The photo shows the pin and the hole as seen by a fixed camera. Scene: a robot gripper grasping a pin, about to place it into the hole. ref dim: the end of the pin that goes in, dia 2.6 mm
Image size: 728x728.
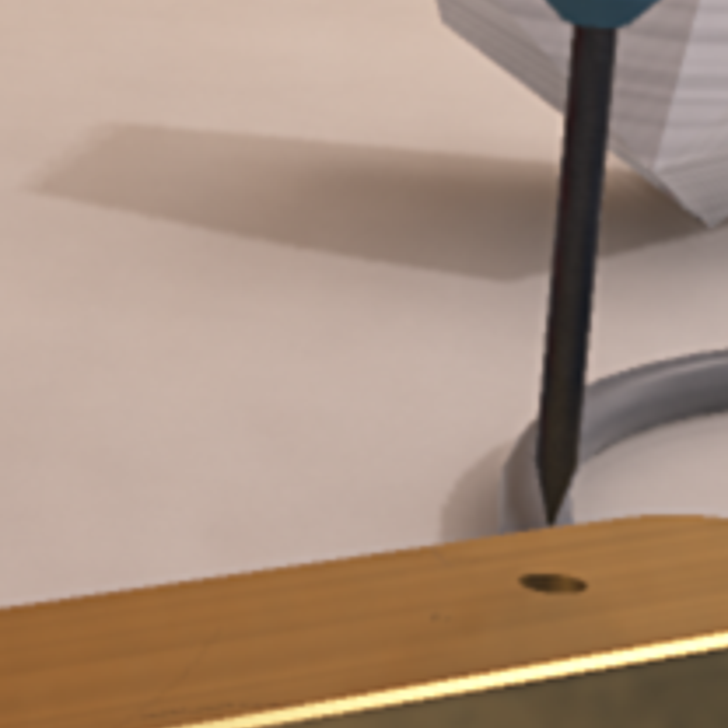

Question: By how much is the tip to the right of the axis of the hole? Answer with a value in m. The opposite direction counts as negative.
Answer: -0.0005

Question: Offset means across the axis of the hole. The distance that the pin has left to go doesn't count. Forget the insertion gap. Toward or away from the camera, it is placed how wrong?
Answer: Too far away from the camera

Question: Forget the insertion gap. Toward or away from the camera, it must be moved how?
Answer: Toward the camera

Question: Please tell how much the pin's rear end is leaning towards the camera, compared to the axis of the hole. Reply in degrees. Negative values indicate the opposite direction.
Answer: 0

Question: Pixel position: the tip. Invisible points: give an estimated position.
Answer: (550, 525)

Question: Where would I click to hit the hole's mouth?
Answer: (553, 583)

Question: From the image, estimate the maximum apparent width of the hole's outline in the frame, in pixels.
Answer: 69

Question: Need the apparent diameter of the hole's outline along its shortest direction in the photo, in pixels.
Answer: 20

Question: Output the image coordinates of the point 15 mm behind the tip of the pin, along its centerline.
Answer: (572, 279)

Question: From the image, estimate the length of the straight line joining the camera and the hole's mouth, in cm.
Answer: 22.2 cm

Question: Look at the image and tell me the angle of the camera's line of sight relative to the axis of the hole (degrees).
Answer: 73

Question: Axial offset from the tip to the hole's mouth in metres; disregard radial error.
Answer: 0.0022 m

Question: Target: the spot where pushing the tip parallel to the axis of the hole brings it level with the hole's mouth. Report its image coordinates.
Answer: (547, 560)

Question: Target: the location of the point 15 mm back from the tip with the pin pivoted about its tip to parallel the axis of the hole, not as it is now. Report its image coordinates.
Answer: (572, 279)

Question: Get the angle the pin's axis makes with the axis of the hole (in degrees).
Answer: 0
